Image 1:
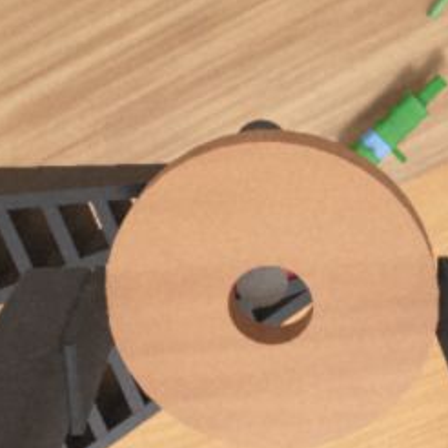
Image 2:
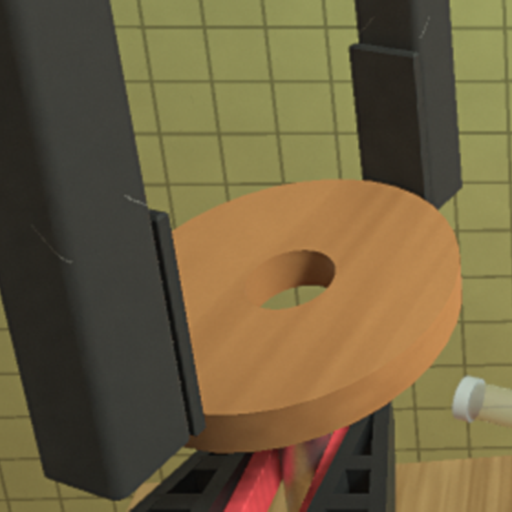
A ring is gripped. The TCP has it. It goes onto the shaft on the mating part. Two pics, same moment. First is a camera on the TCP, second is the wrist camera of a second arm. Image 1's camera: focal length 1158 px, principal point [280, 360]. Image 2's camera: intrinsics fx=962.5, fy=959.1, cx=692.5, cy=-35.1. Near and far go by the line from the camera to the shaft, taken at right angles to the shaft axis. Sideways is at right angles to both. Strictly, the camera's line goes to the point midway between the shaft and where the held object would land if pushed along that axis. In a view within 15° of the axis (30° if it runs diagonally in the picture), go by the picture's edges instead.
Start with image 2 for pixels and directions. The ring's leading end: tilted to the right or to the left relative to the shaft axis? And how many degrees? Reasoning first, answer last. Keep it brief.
Leading end at [296, 315]
10 mm back along its center line: [286, 253]
If it were straight, that would be at [287, 247]
The difference has a component of 2.3 px to the left
At about 8.85 px/mm, that's 2.3 / 8.85 = 0.3 mm
Its rear end leans asin(0.3 / 10) = 2° that way, so its leading end points to the right
Answer: right, 2°
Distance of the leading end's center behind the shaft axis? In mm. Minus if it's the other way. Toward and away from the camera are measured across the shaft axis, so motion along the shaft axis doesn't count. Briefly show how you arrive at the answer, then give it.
Image 2: leading end at [296, 315], shaft at [290, 338]
Image 1: leading end at [274, 287], shaft at [261, 282]
Let g be the gap along the axis, d the offset away from image 2's camera, and s the offset to the right in image 2
s ≈ 1.1 mm
In image 2 it looks 2.7 mm out along the axis: 0.81 g + 0.59 d = 2.7
In image 1 it looks 0.6 mm out along the axis: 0.32 g - 0.68 d + 0.66 s = 0.6
Solving: g = 2.4 mm, d = 1.3 mm
Answer: 1.3
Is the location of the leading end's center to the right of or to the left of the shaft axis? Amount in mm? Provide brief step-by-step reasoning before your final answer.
Leading end at [296, 315], shaft at [290, 338]
Gap along the axis ≈ 2.4 mm
Pushed straight on, it lands at [298, 330]
Its miss has a component of 9.1 px to the right
Scale that way ≈ 8.64 px/mm
Offset = 9.1 / 8.64 = 1.1 mm
Answer: right, 1.1 mm
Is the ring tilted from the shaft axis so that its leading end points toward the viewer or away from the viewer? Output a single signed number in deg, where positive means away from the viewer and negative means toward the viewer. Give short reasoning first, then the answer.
Leading end at [296, 315]
10 mm back along its center line: [286, 253]
If it were straight, that would be at [287, 247]
The difference has a component of 4.6 px toward the viewer
At about 4.27 px/mm, that's 4.6 / 4.27 = 1.1 mm
Its rear end leans asin(1.1 / 10) = 6° that way, so its leading end points away from the viewer
Answer: 6
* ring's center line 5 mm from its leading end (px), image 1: [271, 302]
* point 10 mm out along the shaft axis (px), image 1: [262, 308]
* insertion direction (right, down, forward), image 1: [-0.02, -0.38, 0.92]
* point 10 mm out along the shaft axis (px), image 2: [281, 271]
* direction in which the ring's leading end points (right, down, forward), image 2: [-0.03, 0.92, 0.40]
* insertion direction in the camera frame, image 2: [-0.01, 0.95, 0.30]
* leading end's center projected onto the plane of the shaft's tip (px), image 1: [274, 281]
